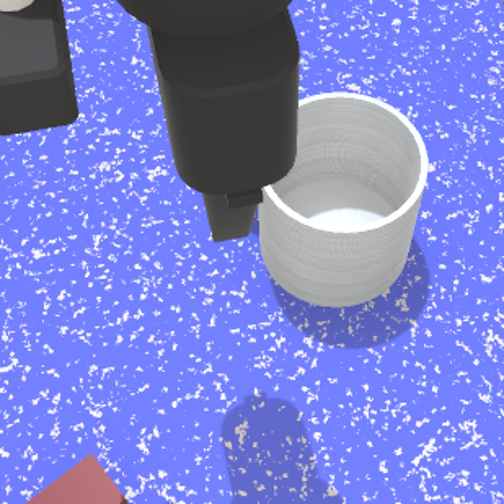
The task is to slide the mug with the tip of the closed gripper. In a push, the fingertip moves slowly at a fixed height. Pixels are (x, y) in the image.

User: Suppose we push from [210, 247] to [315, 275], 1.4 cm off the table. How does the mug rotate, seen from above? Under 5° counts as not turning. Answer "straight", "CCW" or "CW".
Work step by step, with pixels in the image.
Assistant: In the image, it goes mostly right.
The center of mass is at [328, 205]. Projected to the push's height, it's at [326, 224].
The push's line passes below the center of mass.
Pushing right, below the center of mass, turns it counterclockwise.
Answer: CCW
